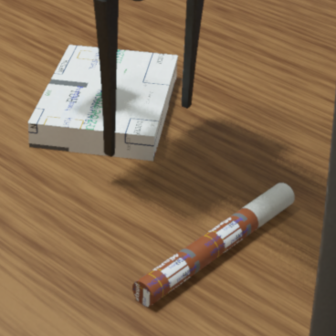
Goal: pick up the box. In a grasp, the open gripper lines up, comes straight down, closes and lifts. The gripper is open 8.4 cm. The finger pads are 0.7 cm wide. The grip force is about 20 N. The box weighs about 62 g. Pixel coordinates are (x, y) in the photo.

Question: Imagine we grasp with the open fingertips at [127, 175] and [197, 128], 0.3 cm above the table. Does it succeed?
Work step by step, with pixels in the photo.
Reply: Way in: clear.
The fingers overlap it by 1.8 cm from their tips.
They meet a corner or a slope.
That's too steep for friction to hold.
Answer: No.
